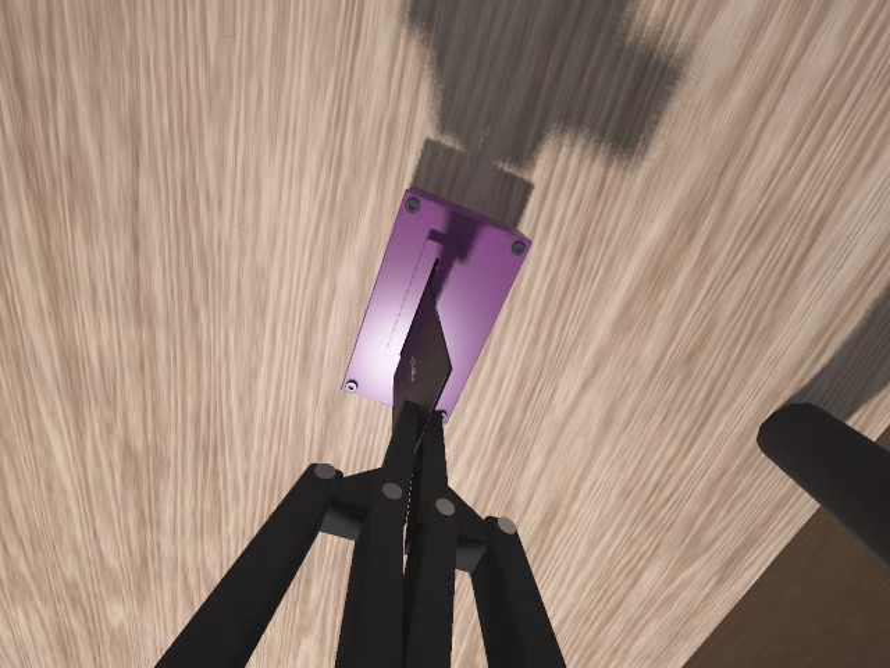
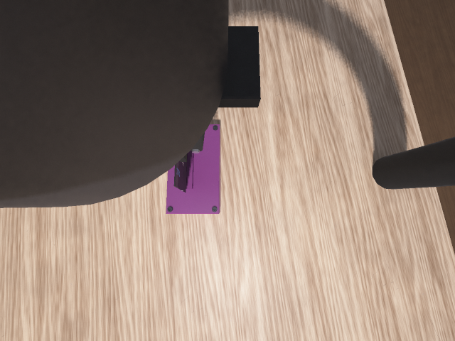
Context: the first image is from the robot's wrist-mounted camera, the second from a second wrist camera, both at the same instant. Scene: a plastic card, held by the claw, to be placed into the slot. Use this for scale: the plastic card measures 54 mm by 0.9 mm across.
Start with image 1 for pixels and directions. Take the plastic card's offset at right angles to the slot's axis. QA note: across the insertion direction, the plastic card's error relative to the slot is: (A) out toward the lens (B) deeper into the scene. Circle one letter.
B
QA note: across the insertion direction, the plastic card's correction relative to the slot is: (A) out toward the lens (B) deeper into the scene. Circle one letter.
A
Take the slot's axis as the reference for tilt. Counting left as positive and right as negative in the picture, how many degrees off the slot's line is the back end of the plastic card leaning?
-7°
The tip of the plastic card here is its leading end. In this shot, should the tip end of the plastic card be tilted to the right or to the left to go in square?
It should be tilted to the right.
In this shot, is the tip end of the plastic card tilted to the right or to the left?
It's tilted to the left.
